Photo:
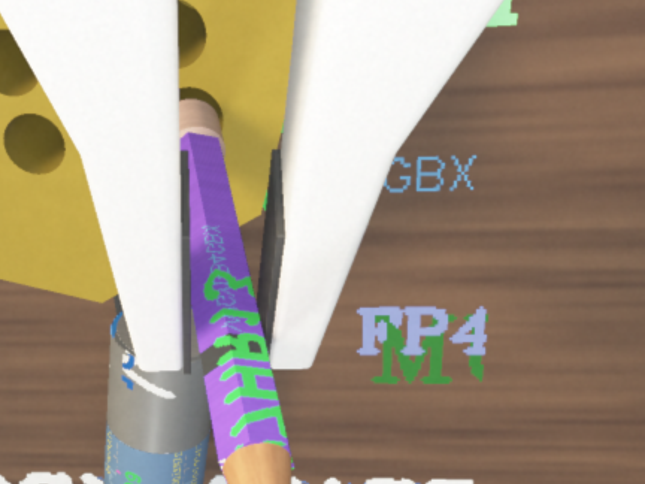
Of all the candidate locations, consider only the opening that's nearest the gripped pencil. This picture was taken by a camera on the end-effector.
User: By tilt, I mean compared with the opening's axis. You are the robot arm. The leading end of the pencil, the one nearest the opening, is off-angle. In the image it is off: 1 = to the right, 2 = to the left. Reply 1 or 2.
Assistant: 2

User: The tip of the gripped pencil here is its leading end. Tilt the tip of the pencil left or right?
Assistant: Right

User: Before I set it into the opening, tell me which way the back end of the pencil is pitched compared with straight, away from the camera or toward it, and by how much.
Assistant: Away from the camera by 7°

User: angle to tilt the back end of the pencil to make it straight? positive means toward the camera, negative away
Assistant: +7°
